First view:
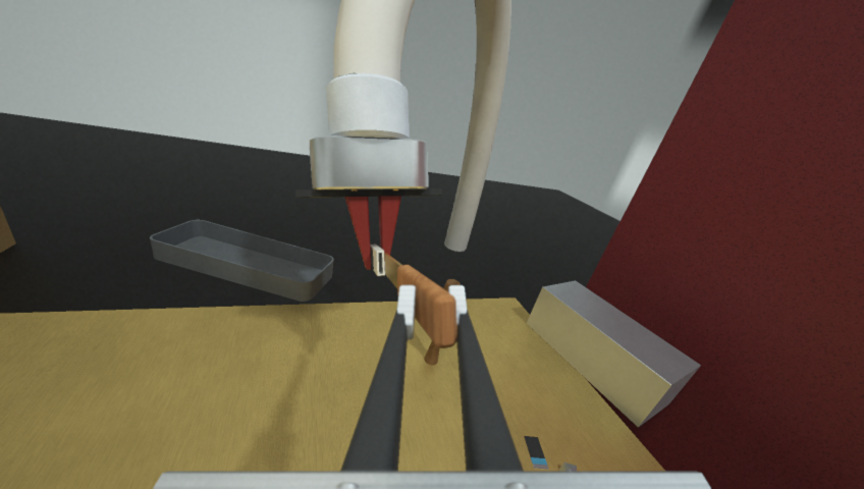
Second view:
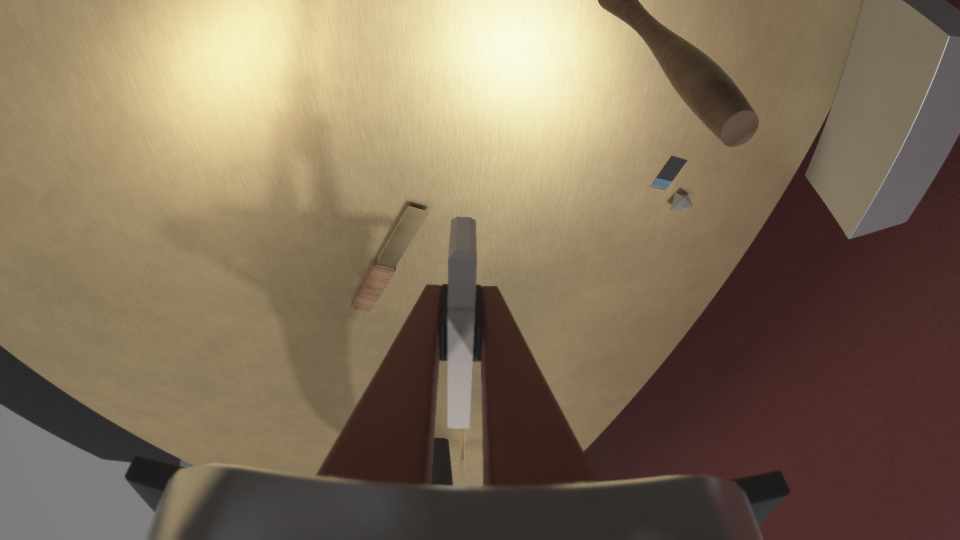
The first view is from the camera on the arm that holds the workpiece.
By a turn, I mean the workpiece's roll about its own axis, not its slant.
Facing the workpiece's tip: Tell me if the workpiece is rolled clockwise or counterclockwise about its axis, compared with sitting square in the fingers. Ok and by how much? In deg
clockwise, 2°
